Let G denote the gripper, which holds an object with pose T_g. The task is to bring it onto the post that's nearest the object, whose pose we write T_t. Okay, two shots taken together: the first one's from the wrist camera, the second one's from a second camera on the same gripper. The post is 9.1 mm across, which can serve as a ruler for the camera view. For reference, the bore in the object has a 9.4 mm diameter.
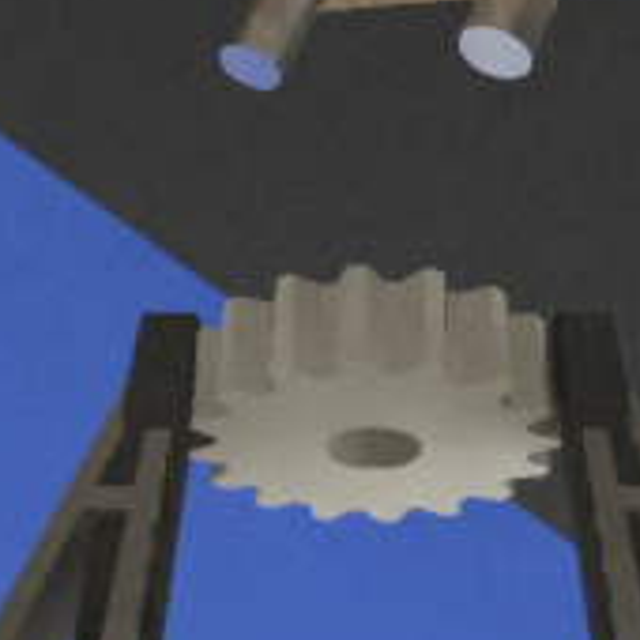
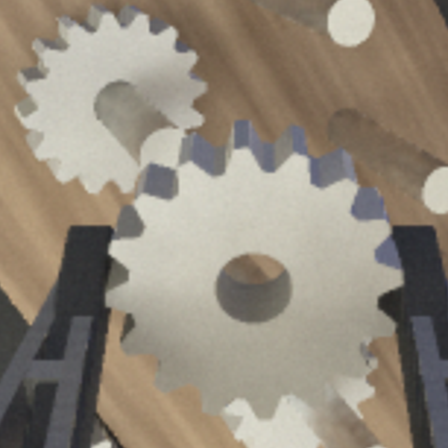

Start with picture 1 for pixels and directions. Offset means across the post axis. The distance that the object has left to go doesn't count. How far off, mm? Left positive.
-1 mm
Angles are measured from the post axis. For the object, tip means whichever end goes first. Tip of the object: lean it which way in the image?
Right
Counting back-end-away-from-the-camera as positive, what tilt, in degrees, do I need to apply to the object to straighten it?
7 degrees
